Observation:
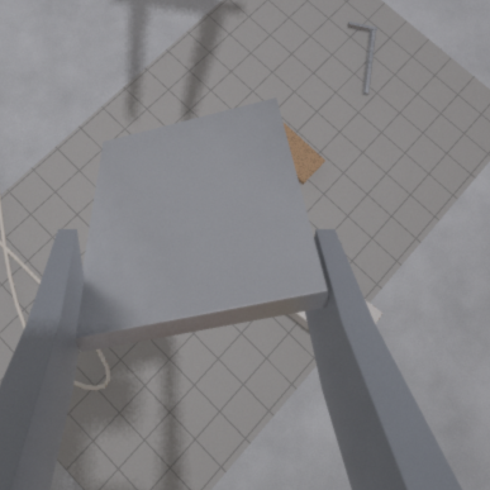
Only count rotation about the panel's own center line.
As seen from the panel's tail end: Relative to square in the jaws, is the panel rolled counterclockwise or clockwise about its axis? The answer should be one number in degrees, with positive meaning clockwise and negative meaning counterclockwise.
-17

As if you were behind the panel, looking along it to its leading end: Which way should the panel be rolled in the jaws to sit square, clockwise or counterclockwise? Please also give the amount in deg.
17 deg clockwise

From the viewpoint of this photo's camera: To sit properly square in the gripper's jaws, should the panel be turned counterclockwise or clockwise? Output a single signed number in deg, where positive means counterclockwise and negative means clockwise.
-17
